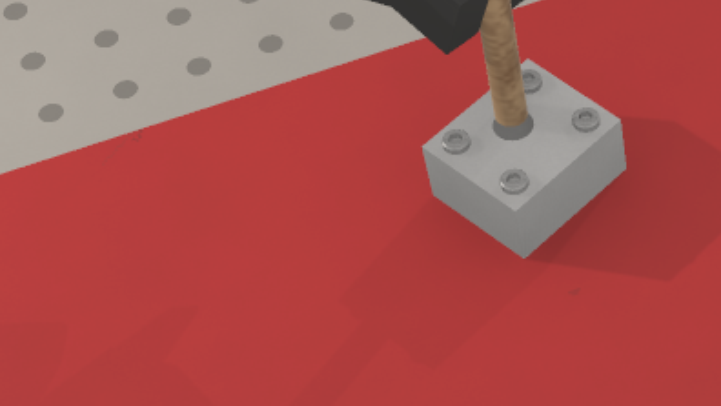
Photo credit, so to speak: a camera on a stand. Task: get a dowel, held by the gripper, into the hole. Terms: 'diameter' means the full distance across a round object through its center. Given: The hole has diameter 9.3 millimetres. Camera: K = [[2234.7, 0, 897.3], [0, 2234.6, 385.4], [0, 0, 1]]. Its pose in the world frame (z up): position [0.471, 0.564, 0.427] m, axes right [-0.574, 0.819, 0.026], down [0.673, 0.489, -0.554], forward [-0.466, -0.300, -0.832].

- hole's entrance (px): [513, 124]
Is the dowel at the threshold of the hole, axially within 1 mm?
yes
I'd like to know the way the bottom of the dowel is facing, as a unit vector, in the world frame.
[0.01, -0.01, -1.00]
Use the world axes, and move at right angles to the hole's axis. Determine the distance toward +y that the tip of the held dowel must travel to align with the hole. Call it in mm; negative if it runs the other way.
+2.3
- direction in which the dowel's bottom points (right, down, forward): [-0.04, 0.55, 0.83]
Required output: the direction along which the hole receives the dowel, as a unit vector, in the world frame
[0.00, 0.00, -1.00]
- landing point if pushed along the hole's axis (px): [511, 114]
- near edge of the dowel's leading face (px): [513, 126]
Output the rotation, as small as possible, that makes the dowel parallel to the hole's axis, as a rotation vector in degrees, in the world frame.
[1, 0, 0]
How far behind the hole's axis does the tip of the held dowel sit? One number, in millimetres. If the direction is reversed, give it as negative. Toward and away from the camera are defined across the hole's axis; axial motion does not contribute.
+3.1
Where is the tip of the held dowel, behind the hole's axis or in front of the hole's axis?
behind
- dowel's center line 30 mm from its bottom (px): [496, 23]
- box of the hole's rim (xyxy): [492, 109, 533, 140]
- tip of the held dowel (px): [511, 114]
